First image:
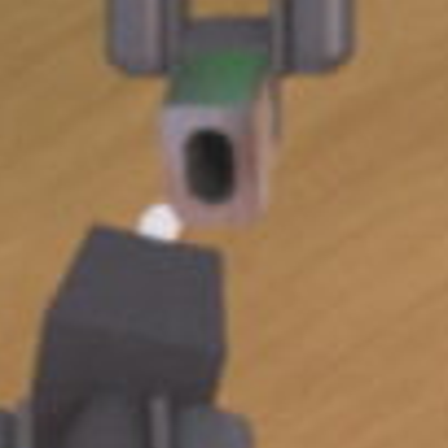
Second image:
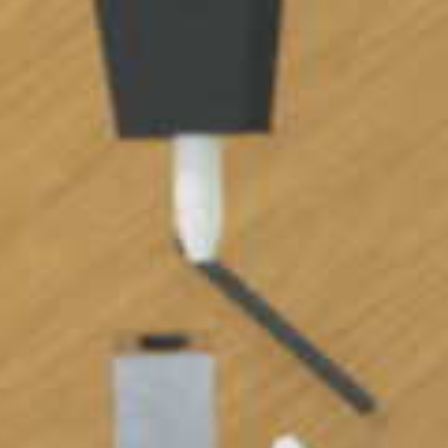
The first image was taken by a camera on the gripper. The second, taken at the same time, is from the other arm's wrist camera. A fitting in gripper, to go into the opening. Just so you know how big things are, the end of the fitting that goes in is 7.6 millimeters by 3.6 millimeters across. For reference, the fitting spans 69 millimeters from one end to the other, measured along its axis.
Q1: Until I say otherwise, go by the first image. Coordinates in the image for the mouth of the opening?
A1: (210, 167)
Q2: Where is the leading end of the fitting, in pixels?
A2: (160, 219)
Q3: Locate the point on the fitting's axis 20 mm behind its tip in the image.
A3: (134, 338)
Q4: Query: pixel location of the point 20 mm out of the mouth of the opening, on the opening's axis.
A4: (182, 265)
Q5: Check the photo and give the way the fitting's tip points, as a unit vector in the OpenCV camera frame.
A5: [0.17, -0.63, 0.76]
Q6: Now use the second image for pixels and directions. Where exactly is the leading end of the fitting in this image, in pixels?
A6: (201, 259)
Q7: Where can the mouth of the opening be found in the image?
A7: (162, 342)
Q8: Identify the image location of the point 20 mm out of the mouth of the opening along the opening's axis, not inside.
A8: (158, 142)
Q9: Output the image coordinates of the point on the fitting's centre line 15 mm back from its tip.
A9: (195, 108)
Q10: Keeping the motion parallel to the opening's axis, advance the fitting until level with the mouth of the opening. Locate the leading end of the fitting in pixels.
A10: (202, 338)
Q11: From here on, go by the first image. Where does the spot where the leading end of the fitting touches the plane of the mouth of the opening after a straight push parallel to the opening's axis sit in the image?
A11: (172, 181)
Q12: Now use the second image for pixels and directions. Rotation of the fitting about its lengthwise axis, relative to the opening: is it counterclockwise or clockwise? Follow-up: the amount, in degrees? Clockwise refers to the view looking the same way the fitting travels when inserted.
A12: 15° clockwise
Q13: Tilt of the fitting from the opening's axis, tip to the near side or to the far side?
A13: Near side
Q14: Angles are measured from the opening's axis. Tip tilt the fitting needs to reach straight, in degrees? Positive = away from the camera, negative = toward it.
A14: +4°
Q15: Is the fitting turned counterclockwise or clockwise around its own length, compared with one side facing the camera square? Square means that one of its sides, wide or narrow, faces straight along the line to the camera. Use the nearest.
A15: Clockwise
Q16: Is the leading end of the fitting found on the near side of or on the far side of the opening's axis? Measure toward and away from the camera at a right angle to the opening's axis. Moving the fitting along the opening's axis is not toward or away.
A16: Far side
